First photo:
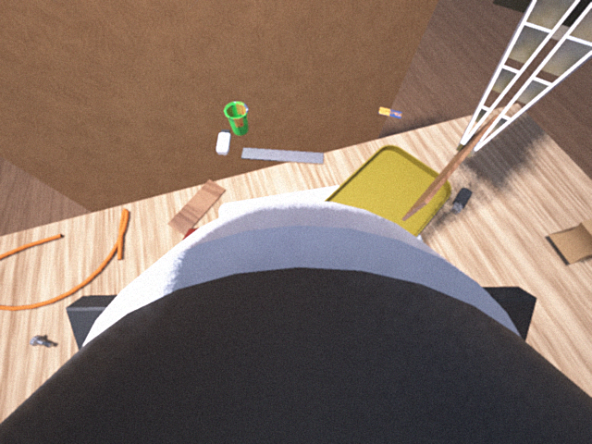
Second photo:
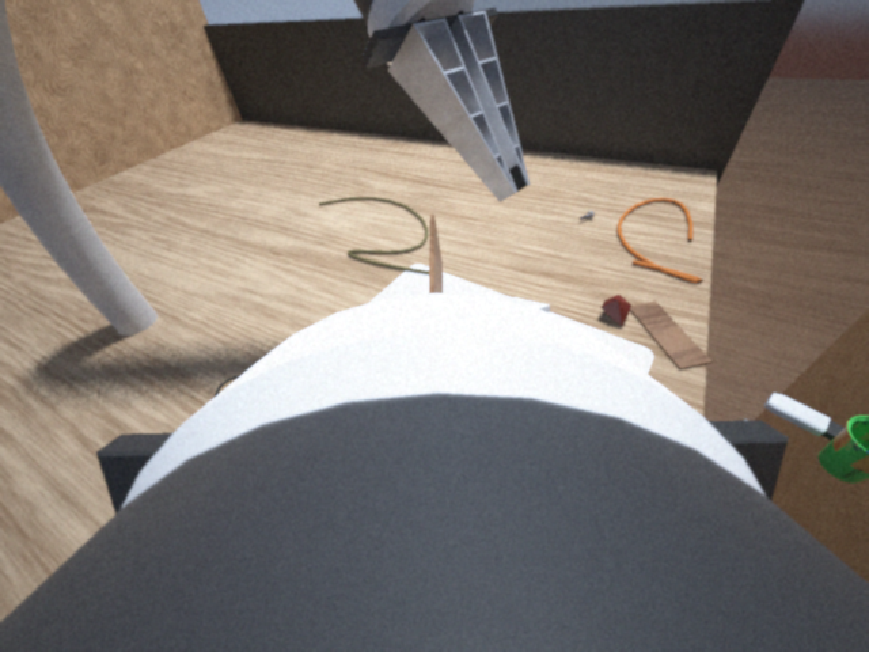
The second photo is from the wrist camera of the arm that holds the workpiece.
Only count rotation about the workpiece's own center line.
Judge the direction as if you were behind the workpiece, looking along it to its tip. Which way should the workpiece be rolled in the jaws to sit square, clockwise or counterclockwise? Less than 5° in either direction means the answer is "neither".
Clockwise
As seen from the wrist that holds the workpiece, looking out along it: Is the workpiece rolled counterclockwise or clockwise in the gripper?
Counterclockwise
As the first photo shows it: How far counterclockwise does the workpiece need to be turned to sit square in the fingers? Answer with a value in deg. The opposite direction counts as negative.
7.5
